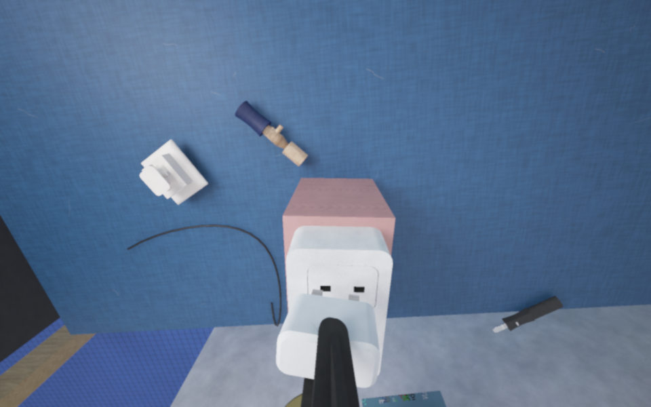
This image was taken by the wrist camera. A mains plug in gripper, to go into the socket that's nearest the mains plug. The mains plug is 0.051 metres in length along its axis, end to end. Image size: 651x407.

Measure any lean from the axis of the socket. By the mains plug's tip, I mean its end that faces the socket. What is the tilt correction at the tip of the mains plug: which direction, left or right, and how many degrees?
Left, 4.6°
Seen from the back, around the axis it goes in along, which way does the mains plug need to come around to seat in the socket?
Counterclockwise
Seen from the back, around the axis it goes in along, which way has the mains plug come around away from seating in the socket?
Clockwise
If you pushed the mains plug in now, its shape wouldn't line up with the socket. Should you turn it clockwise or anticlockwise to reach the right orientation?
Turn it anticlockwise.
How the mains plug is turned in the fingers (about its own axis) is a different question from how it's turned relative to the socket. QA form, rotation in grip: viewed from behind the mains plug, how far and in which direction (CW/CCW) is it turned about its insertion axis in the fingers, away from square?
10.3° CCW
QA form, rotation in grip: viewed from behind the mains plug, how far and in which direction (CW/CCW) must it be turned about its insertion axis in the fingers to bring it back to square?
10.3° CW
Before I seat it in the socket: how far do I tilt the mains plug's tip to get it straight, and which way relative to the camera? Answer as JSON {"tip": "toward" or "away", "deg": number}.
{"tip": "toward", "deg": 9.3}
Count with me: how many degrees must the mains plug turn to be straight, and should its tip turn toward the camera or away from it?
9.3 degrees, toward the camera.
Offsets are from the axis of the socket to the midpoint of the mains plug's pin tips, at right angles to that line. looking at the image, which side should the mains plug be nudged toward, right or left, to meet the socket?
right
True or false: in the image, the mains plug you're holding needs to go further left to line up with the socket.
False
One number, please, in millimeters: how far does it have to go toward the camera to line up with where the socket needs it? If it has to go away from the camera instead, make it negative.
-4.0 mm
